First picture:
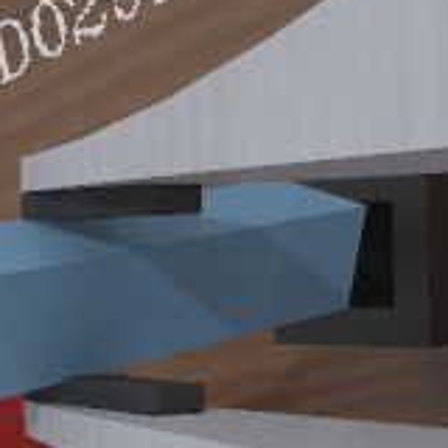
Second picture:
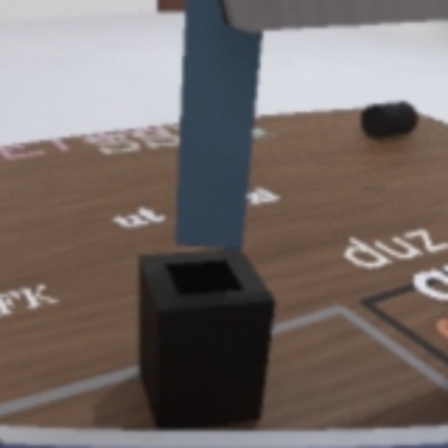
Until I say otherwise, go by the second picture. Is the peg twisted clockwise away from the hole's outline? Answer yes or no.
Yes
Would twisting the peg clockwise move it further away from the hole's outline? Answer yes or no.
Yes
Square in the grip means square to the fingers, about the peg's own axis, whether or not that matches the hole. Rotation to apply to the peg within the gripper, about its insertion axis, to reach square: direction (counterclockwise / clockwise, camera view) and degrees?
counterclockwise, 17.0°
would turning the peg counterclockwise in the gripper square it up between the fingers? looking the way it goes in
yes
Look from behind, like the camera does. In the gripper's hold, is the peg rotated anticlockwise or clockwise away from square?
It's rotated clockwise by 17.0 degrees.
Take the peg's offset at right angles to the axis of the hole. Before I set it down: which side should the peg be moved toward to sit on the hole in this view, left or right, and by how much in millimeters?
Left, 0.6 millimeters
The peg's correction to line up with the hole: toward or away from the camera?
Toward
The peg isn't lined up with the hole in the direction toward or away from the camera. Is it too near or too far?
Too far
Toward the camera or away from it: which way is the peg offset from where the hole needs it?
Away
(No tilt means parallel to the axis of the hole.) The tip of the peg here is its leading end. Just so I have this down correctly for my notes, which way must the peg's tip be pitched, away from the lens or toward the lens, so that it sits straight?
Toward
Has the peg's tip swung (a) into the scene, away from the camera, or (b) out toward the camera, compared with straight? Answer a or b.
a
